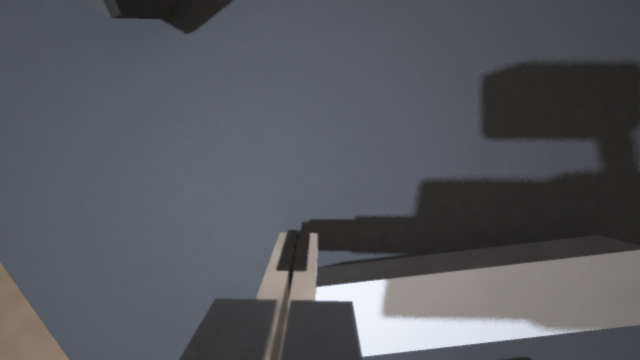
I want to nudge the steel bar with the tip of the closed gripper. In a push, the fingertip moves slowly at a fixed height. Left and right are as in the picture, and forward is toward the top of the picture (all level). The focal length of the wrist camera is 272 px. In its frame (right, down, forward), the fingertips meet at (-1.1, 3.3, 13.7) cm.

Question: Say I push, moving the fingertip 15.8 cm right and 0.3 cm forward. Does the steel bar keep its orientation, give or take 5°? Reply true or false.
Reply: true
